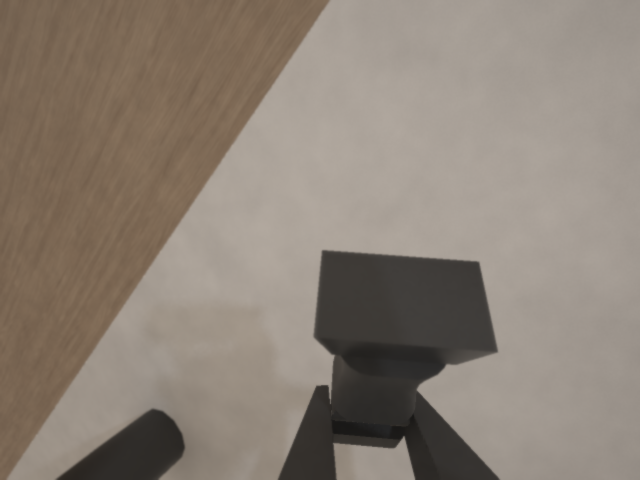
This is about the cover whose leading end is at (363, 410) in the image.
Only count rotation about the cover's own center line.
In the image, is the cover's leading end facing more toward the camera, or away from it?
away
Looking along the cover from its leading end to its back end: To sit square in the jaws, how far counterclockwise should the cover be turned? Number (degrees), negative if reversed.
-5
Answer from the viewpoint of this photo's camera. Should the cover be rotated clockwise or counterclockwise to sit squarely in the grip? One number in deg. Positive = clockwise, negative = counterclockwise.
-5
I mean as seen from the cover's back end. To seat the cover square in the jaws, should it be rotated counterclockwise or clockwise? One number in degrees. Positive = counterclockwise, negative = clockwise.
+5
